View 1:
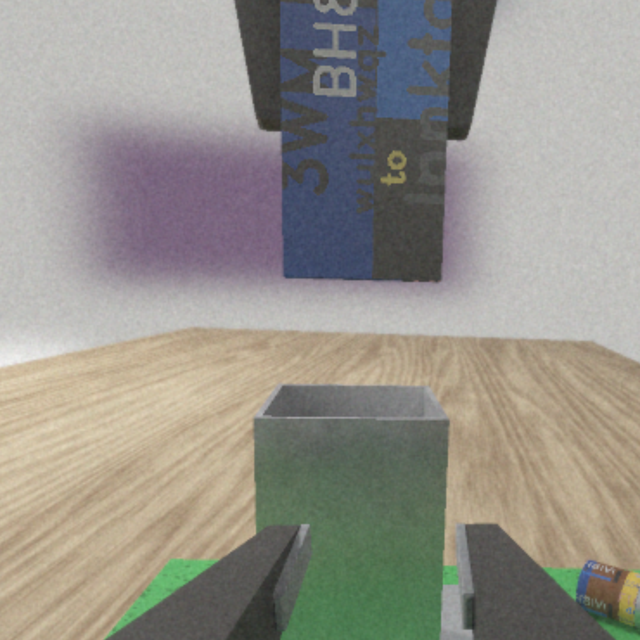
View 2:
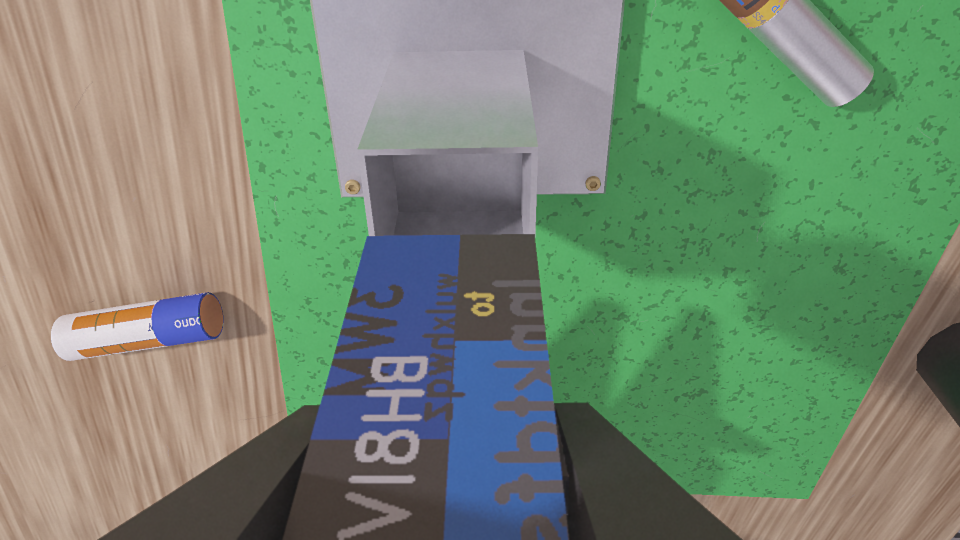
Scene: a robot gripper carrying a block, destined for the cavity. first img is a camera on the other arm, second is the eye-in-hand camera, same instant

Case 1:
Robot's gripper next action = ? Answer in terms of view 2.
It's lined up and straight, so slide it straight in.
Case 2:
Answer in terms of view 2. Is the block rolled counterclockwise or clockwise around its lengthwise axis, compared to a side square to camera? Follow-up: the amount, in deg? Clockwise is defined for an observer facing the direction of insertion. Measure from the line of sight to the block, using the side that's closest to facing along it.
5° counterclockwise
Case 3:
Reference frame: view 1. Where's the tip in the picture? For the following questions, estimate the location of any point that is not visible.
(362, 279)
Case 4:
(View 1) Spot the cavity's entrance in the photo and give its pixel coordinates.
(353, 399)
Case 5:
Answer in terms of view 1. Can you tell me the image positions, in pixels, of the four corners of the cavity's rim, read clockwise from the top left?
(283, 384), (424, 386), (441, 418), (261, 416)
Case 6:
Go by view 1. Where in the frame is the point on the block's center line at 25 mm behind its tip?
(364, 175)
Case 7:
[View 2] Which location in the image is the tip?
(454, 300)
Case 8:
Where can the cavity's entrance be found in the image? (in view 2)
(451, 225)
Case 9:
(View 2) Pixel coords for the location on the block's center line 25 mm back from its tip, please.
(449, 378)
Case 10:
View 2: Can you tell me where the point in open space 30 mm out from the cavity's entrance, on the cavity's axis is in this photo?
(445, 294)
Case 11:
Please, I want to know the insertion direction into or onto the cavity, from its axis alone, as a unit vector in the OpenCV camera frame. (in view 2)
[0.01, -0.57, 0.82]
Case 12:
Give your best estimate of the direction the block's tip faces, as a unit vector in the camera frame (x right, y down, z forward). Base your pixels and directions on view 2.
[0.01, -0.57, 0.82]
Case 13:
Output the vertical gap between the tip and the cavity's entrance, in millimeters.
31.0
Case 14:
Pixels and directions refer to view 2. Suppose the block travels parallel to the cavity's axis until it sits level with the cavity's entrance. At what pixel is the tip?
(458, 228)
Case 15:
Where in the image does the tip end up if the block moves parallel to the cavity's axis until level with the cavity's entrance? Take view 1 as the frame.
(361, 400)
